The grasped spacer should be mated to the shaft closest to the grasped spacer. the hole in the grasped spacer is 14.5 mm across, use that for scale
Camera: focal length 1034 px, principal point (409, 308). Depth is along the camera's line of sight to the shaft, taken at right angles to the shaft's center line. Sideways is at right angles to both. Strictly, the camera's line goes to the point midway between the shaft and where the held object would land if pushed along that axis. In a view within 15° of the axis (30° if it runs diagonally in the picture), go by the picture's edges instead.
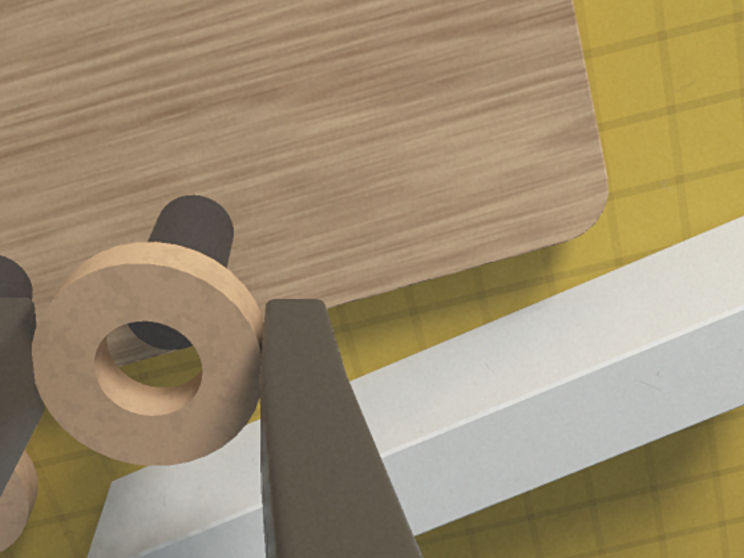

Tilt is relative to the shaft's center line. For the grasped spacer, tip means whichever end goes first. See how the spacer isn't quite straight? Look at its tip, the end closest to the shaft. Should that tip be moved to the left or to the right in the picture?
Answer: Left
